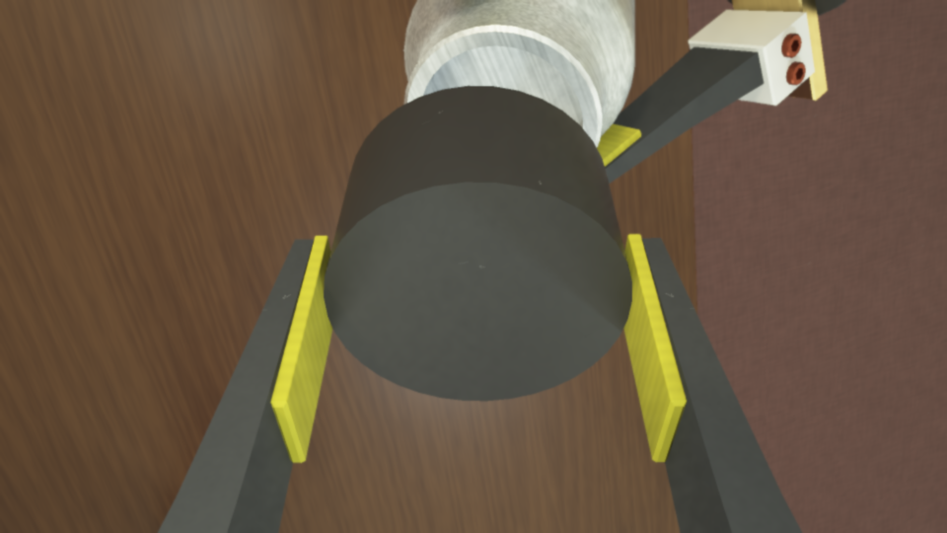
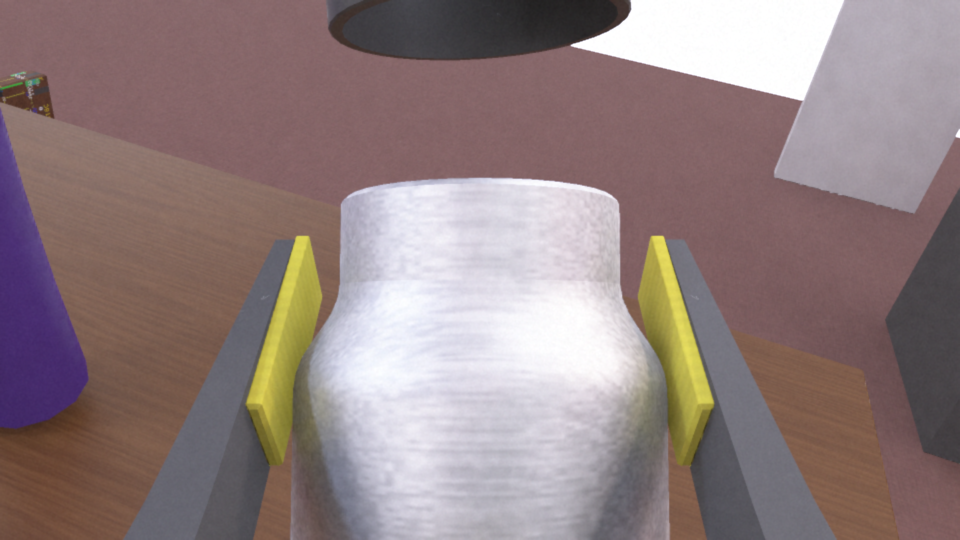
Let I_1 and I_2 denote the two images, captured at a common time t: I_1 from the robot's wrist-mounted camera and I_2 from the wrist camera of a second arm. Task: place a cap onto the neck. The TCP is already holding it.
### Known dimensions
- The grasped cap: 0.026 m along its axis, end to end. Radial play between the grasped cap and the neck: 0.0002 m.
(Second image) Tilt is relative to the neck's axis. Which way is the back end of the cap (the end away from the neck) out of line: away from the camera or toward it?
Toward it
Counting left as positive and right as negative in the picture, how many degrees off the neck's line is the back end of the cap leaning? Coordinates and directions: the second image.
3.7°
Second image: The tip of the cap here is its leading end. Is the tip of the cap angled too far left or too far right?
Too far right
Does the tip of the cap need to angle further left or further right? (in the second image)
Further left
